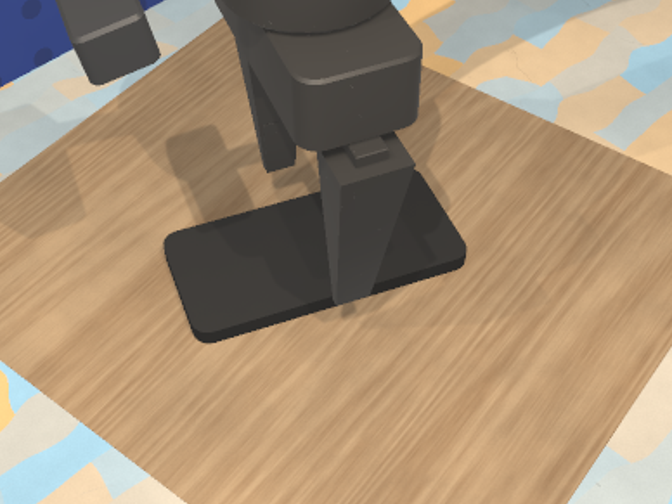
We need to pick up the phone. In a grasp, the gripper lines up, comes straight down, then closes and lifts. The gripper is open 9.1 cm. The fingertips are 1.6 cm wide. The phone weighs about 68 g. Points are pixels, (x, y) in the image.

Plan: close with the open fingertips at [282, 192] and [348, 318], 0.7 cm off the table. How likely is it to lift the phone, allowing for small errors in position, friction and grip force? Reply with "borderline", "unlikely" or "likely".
borderline
